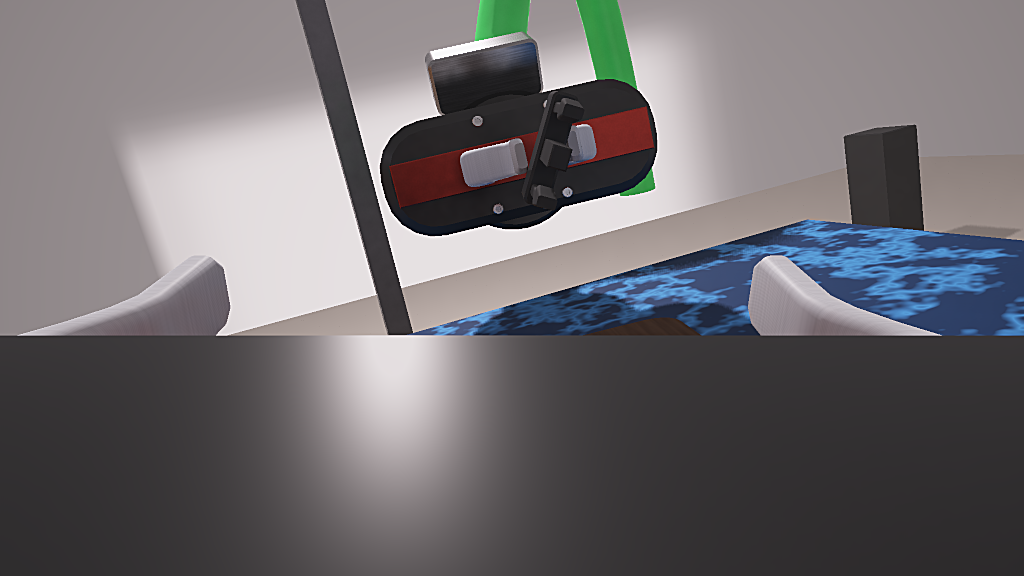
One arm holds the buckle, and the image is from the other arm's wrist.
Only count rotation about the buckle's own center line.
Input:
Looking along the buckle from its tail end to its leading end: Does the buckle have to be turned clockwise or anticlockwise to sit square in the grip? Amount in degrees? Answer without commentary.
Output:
Clockwise, 28°
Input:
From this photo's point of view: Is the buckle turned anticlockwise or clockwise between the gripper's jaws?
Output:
Clockwise
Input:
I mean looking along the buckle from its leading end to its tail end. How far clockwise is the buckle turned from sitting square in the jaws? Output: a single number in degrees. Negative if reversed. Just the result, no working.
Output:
28
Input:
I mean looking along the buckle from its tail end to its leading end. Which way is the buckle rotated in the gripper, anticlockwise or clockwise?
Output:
Anticlockwise
